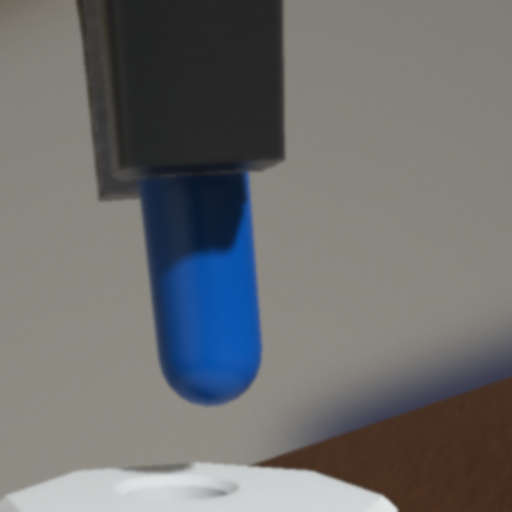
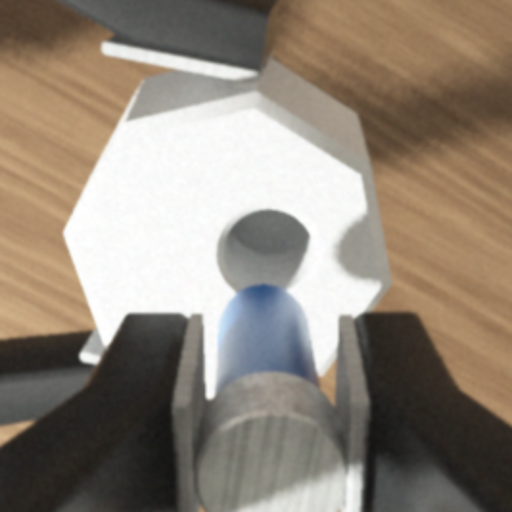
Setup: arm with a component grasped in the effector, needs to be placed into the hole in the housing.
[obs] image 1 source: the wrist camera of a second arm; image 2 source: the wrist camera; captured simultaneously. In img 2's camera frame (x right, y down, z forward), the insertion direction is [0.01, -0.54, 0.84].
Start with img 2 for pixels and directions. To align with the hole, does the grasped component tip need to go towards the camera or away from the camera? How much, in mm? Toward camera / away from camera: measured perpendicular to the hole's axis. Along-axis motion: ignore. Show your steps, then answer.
Img 2: leading end at (262, 314), hole at (269, 255)
Img 1: leading end at (214, 405), hole at (176, 486)
Let g be the gap along the axis, d the offset away from img 2's camera, and s the offset to the right in img 2
s ≈ -1.0 mm
In img 2 it looks 9.8 mm out along the axis: 0.39 g + 0.92 d + 0.01 s = 9.8
In img 1 it looks 11.7 mm out along the axis: 0.98 g + 0.03 d + 0.2 s = 11.7
Solving: g = 12.0 mm, d = 5.6 mm
Answer: 5.6 mm towards
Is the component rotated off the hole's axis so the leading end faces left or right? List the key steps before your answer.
Leading end at (262, 314)
50 mm back along its center line: (270, 460)
If it were straight, that would be at (259, 495)
The difference has a component of 11.1 px right
At about 8.14 px/mm, that's 11.1 / 8.14 = 1.4 mm
Its rear end leans asin(1.4 / 50) = 2° that way, so its leading end points left
Answer: left
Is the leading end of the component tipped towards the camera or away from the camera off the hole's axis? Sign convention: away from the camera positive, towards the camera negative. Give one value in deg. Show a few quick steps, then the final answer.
If it were straight, the component would be seen about 26° from end-on
It's seen about 21° from end-on
Its rear end leans 26 - 21 = 5° towards the camera, so its leading end points away from the camera
Answer: 5
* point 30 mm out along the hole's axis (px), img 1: (175, 270)
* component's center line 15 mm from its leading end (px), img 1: (204, 294)
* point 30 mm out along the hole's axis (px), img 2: (268, 335)
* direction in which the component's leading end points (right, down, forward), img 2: [-0.02, -0.45, 0.89]
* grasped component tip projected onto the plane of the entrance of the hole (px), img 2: (263, 284)
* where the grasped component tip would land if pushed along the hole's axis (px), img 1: (214, 487)
